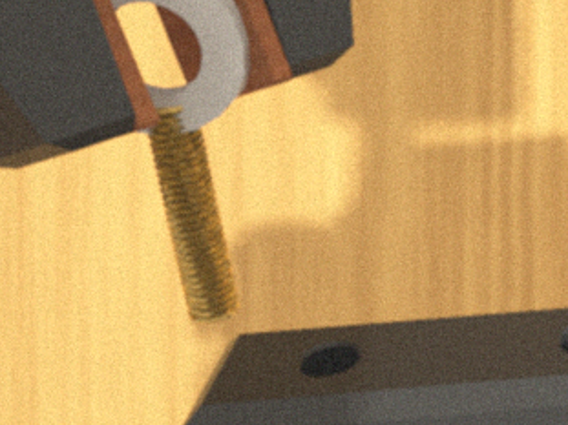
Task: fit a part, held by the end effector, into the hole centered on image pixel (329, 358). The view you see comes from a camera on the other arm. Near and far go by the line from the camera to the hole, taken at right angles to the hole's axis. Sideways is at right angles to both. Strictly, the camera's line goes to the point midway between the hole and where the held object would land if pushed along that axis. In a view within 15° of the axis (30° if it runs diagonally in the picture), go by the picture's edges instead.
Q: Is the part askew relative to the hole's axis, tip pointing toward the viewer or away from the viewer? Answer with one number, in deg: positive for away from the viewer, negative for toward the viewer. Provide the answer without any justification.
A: -0.2
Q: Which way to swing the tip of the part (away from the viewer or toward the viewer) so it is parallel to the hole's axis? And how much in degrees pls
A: Away, 0.2°
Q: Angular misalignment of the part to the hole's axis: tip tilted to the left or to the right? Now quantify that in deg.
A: Left, 0.4°
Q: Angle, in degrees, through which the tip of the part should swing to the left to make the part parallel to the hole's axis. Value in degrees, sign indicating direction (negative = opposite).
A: -0.4
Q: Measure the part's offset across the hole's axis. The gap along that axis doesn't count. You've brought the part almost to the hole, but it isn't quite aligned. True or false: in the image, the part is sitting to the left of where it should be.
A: True
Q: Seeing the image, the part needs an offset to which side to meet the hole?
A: The right
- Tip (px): x=214, y=312
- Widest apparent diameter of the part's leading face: 53 px
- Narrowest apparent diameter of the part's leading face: 22 px
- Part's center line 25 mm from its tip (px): x=150, y=20
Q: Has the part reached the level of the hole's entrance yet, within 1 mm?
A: No
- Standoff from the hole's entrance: 6 mm
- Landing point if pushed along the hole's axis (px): x=228, y=369
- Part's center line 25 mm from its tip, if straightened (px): x=147, y=21
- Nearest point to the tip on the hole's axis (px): x=318, y=301
